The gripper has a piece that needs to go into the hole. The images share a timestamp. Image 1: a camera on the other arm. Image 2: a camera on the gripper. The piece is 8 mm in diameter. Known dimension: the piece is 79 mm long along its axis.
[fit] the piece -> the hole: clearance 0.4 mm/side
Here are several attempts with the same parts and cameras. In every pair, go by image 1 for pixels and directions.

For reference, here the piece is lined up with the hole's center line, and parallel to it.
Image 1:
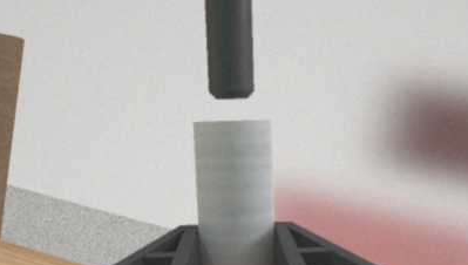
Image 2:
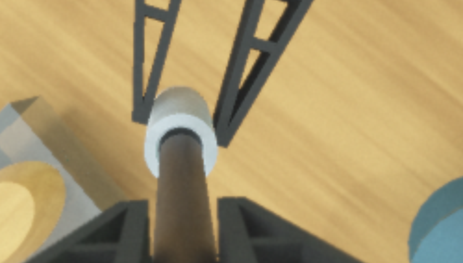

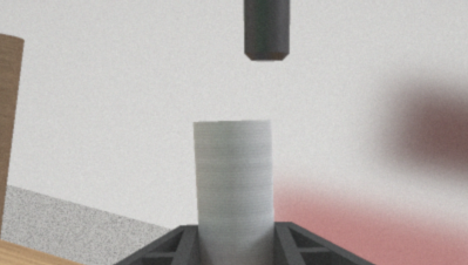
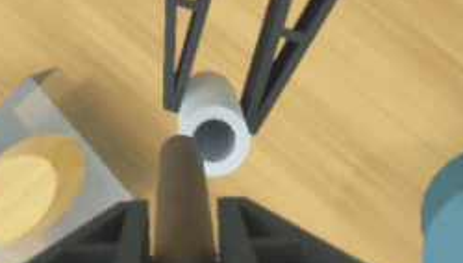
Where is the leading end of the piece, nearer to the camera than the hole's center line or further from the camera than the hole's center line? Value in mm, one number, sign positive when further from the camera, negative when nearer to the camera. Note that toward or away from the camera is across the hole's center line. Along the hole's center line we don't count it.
2
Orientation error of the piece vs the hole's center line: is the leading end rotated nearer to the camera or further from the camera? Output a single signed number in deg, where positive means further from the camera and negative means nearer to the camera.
3
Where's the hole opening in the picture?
(232, 120)
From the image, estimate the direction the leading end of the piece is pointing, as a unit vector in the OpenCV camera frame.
[0.00, 0.96, 0.29]
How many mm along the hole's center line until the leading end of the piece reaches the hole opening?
10 mm

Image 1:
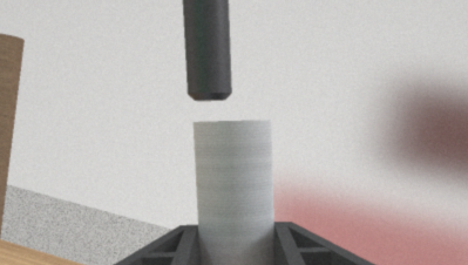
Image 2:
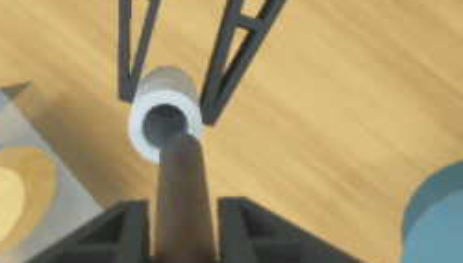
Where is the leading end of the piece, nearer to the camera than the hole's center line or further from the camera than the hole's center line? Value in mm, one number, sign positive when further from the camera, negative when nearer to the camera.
3
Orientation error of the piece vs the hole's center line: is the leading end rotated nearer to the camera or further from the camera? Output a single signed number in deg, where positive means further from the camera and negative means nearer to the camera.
0
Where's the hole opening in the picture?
(232, 120)
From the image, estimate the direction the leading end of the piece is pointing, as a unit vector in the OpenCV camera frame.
[0.03, 0.97, 0.24]
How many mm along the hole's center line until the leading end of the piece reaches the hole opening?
4 mm

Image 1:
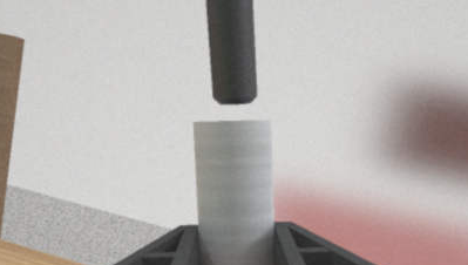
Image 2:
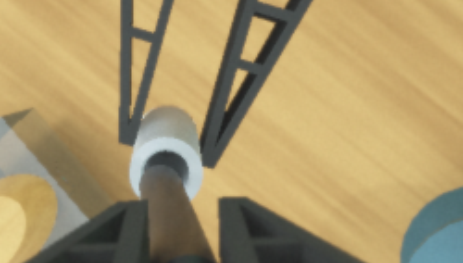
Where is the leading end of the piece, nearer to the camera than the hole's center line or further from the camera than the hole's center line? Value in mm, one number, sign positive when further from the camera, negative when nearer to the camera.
2
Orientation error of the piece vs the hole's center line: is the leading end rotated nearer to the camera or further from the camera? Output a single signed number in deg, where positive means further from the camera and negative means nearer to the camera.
6
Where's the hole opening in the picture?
(232, 120)
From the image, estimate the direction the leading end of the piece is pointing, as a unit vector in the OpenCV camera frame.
[0.05, 0.94, 0.34]
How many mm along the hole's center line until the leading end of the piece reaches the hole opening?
3 mm

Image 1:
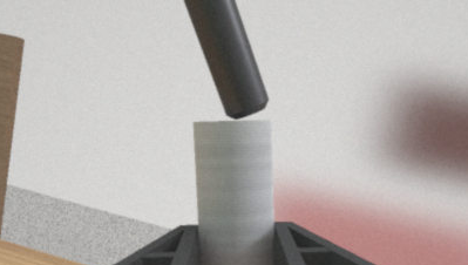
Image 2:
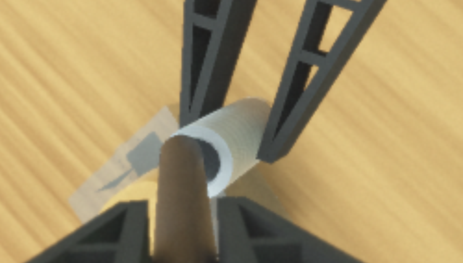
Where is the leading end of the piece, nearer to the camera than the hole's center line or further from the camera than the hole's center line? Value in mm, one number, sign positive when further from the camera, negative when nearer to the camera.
-1
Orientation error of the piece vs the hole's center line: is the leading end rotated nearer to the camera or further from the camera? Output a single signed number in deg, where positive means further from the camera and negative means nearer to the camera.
6
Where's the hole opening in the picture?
(232, 120)
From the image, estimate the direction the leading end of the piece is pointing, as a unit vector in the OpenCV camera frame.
[0.34, 0.88, 0.33]
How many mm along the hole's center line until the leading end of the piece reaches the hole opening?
1 mm
